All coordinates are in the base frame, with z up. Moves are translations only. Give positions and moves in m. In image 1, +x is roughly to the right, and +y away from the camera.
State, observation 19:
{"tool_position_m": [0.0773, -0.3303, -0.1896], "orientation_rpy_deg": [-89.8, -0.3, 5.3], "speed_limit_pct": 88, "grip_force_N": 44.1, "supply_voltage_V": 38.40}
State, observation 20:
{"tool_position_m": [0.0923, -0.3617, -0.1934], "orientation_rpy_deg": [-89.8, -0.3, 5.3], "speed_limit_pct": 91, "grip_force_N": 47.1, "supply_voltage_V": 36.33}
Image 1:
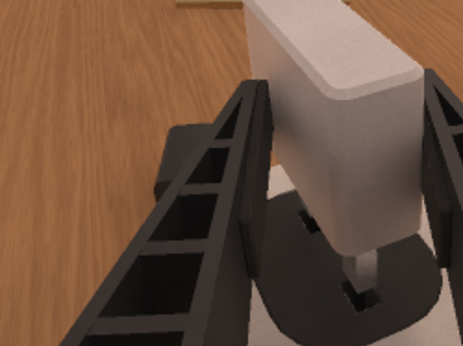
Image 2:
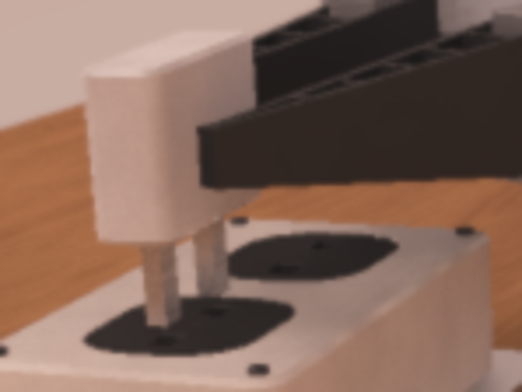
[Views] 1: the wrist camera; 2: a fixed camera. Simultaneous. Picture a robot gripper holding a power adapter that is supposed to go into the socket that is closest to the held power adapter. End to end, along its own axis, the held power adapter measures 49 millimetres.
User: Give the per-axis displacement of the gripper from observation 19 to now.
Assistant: [0.0150, -0.0314, -0.0038]

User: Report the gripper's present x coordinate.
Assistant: 0.0923

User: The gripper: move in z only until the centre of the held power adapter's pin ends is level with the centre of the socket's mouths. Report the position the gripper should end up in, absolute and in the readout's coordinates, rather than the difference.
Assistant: [0.0923, -0.3617, -0.1965]

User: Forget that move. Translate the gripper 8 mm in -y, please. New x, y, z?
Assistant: [0.0923, -0.3697, -0.1934]
